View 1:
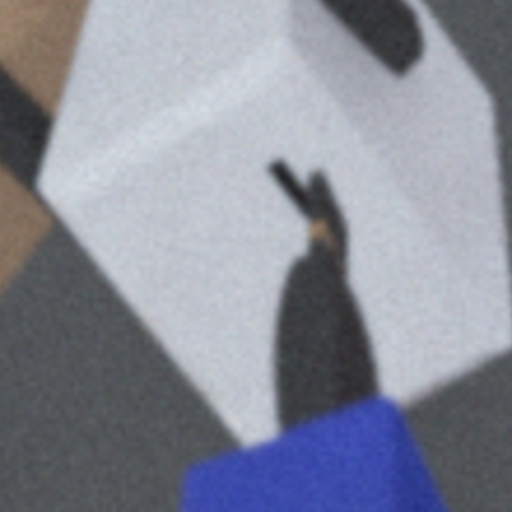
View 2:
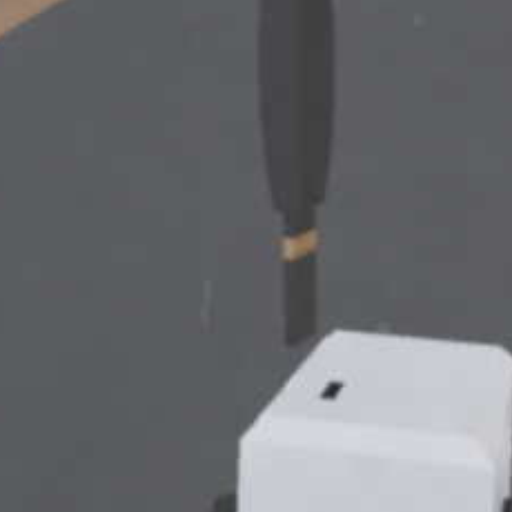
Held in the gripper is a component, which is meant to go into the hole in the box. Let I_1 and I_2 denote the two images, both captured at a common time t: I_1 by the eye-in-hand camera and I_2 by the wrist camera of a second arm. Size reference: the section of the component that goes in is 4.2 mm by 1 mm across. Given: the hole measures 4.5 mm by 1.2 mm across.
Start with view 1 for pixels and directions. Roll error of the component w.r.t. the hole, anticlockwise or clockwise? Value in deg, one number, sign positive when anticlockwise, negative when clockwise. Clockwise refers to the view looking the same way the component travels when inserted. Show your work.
Across its tip, its midline runs from [321, 199] to [335, 194]
Matched to the hole, that would run from [321, 200] to [334, 192]
So it's rolled about 12° clockwise
Answer: -12
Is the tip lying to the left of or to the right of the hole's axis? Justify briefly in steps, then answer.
Tip at [328, 196], hole at [292, 187]
Gap along the axis ≈ 4.2 mm
Pushed straight in, it lands at [329, 165]
Its miss has a component of 35.6 px to the right
Scale that way ≈ 15.17 px/mm
Offset = 35.6 / 15.17 = 2.3 mm
Answer: right
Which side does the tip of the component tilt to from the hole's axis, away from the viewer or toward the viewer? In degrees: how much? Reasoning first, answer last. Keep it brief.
If it were straight, the component would be seen about 29° from end-on
It's seen about 26° from end-on
Its tail end leans 29 - 26 = 3° toward the viewer, so its tip points away from the viewer
Answer: away, 3 deg
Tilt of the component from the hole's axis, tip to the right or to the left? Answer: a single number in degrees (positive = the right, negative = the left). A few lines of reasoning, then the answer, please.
Tip at [328, 196]
30 mm back along its center line: [330, 458]
If it were straight, that would be at [315, 482]
The difference has a component of 13.5 px to the right
At about 19.42 px/mm, that's 13.5 / 19.42 = 0.7 mm
Its tail end leans asin(0.7 / 30) = 1° that way, so its tip points to the left
Answer: -1
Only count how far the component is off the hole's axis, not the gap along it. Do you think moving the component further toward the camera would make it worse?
Yes
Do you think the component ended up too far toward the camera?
Yes
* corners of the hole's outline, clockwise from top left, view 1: [265, 167], [281, 158], [319, 208], [303, 217]
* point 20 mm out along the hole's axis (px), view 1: [279, 356]
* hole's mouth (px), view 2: [332, 390]
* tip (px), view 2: [301, 339]
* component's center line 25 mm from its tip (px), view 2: [297, 50]
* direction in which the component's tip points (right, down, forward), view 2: [0.01, 1.00, 0.08]
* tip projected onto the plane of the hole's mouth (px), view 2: [299, 386]
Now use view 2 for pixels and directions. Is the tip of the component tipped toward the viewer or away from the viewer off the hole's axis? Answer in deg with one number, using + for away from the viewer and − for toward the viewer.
1
